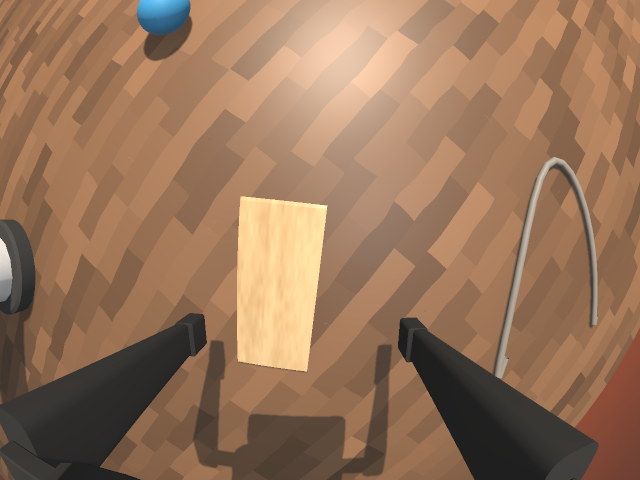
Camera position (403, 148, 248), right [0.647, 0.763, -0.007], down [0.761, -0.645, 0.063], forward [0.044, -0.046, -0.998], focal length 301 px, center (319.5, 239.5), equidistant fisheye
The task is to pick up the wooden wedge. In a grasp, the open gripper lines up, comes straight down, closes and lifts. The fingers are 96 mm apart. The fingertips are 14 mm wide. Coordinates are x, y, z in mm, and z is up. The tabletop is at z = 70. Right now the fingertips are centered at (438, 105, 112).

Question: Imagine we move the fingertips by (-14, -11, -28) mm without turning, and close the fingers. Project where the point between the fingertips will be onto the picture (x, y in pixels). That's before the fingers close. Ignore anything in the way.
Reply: (272, 310)

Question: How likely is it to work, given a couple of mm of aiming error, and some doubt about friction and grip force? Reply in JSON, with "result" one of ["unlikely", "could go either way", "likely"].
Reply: {"result": "unlikely"}
